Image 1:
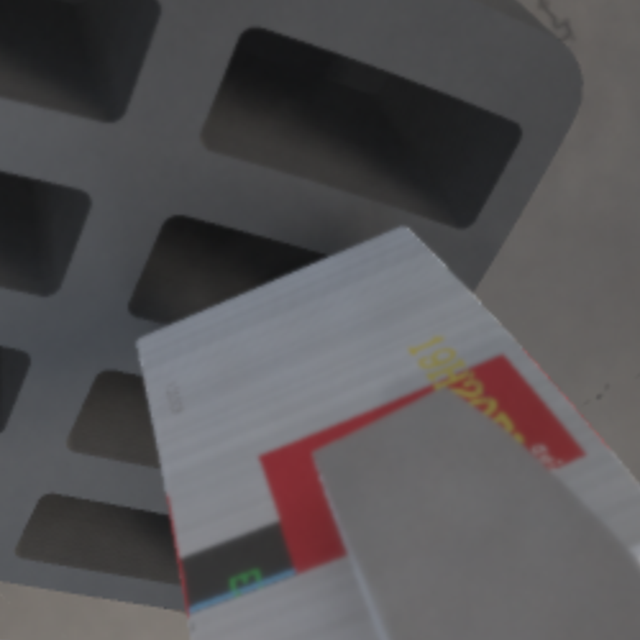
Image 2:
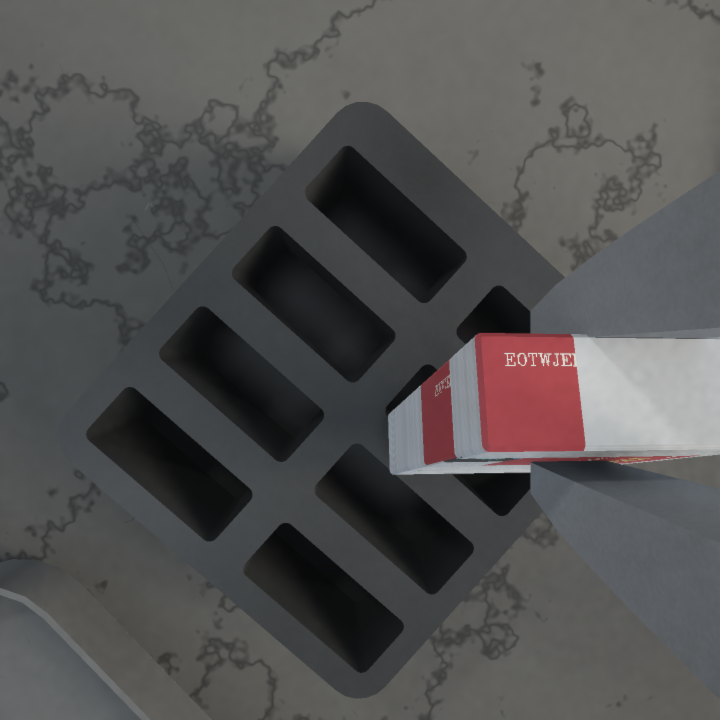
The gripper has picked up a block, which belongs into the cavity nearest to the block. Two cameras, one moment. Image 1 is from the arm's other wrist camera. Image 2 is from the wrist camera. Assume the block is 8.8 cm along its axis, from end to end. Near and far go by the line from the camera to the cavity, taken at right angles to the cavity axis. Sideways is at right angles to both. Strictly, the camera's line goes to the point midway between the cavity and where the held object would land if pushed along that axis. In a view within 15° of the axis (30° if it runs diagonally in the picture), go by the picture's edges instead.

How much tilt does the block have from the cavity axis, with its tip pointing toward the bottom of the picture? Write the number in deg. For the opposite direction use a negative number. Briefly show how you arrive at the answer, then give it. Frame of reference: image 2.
Tip at (468, 442)
50 mm back along its center line: (534, 421)
If it were straight, that would be at (520, 483)
The difference has a component of 59.9 px toward the top of the picture
At about 4.54 px/mm, that's 59.9 / 4.54 = 13.2 mm
Its back end leans asin(13.2 / 50) = 15° that way, so its tip points toward the bottom of the picture
=> 15

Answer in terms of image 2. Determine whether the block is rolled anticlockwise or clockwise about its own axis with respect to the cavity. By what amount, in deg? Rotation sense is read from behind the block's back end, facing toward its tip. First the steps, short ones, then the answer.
Across its tip, its midline runs from (466, 415) to (469, 470)
Matched to the cavity, that would run from (484, 422) to (451, 463)
So it's rolled about 42° anticlockwise
=> Anticlockwise, 42°

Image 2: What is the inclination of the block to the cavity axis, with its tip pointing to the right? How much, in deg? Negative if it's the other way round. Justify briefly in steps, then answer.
Tip at (468, 442)
50 mm back along its center line: (534, 421)
If it were straight, that would be at (520, 483)
The difference has a component of 16.6 px to the right
At about 4.5 px/mm, that's 16.6 / 4.5 = 3.7 mm
Its back end leans asin(3.7 / 50) = 4° that way, so its tip points to the left
=> -4

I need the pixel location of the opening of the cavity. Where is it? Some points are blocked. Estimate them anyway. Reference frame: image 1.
(284, 300)

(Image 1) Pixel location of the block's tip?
(289, 328)

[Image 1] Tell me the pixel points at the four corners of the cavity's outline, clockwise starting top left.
(167, 211), (436, 287), (379, 377), (123, 314)

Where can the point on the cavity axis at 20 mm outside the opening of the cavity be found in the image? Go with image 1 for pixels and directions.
(312, 378)

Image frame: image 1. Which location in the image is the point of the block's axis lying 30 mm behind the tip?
(333, 413)

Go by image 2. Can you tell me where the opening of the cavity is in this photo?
(465, 440)

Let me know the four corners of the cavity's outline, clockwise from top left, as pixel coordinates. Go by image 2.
(427, 360), (547, 469), (502, 519), (381, 411)

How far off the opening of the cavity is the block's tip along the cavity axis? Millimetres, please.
8.0 mm

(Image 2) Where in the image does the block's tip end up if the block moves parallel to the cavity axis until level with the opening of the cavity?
(462, 438)

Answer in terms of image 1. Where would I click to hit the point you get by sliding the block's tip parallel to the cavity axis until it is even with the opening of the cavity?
(278, 298)

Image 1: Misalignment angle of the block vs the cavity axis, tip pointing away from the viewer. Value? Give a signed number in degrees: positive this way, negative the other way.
15

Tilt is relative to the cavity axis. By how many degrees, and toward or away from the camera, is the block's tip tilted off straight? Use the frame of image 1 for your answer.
15 degrees, away from the camera.
